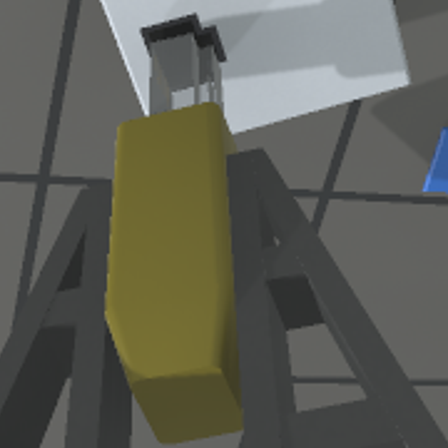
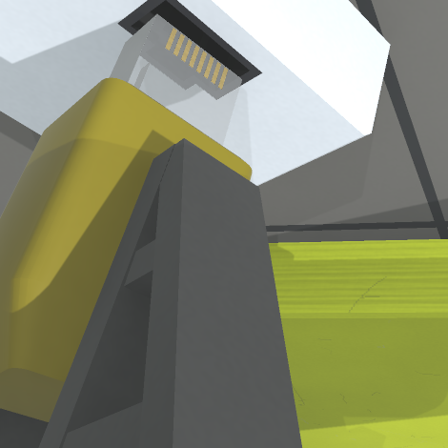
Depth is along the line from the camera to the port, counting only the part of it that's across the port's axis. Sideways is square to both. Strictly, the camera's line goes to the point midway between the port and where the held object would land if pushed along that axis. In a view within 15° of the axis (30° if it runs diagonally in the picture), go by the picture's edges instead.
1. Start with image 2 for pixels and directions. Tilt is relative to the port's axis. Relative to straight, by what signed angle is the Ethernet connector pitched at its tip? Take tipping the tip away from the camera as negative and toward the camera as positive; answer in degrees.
-4°

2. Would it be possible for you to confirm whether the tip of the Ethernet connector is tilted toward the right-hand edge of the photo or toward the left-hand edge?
It is tilted toward the left-hand edge.

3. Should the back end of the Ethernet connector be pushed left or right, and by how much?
Left, 2°

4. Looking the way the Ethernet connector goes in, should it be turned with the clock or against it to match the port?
With it

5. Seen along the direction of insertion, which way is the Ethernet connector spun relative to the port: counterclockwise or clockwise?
It's spun counterclockwise.
